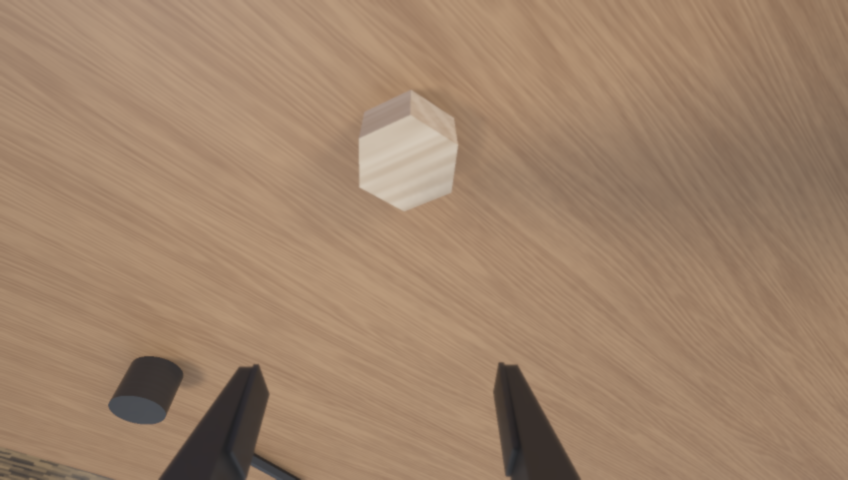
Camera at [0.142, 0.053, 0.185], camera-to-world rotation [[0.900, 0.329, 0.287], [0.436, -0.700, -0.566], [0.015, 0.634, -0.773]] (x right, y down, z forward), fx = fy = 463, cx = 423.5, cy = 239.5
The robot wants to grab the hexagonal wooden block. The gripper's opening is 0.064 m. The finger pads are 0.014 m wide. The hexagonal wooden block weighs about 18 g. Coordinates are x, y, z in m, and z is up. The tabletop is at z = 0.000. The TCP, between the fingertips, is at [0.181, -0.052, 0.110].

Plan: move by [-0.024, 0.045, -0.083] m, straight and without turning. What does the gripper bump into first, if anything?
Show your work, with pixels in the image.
Path of the gripper's tip: [380, 377] to [380, 87]
Height above the table: 0.110 m to 0.027 m
Nothing is in the way.
Answer: Nothing

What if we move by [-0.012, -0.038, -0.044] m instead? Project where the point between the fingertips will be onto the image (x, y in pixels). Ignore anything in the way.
[319, 325]
